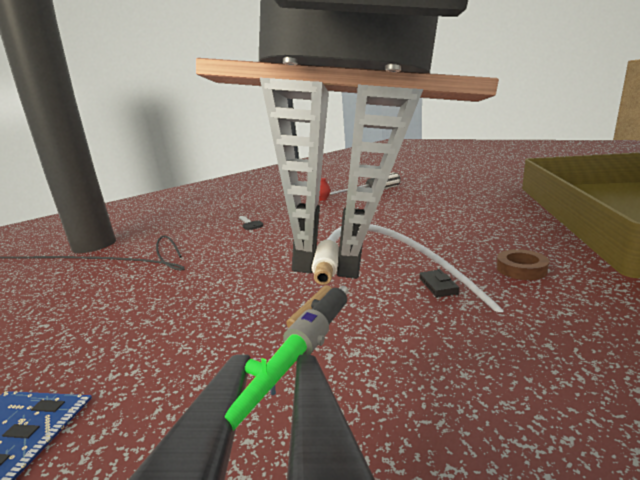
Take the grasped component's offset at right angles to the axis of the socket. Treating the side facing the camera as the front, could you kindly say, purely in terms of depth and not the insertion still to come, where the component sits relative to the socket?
Behind it

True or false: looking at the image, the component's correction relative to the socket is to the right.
False

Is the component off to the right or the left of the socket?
It's off to the right.

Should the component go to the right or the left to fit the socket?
It should go to the left.

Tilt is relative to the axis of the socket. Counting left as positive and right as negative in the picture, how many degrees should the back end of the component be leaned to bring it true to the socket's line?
-21°

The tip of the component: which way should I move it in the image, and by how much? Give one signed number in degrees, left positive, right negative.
21°

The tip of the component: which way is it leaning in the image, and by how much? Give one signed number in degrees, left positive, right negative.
-21°
